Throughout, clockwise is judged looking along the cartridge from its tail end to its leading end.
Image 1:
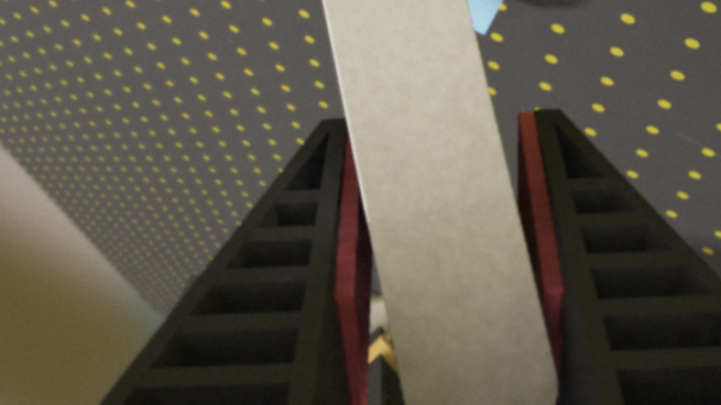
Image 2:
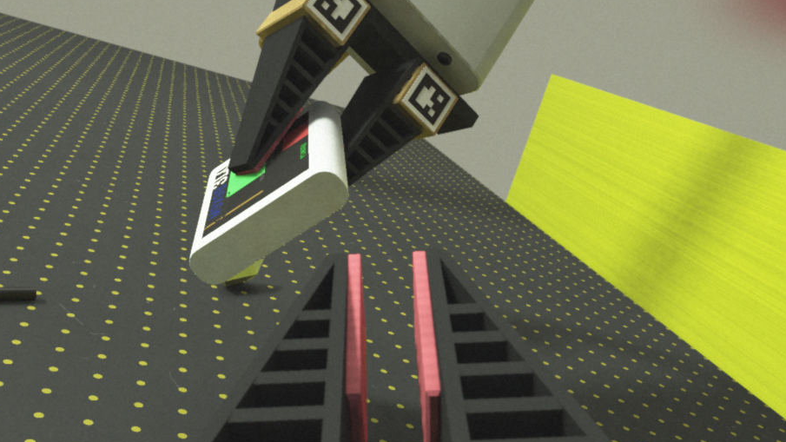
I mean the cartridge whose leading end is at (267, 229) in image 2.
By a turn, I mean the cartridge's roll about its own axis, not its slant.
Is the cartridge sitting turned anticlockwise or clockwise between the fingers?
Anticlockwise
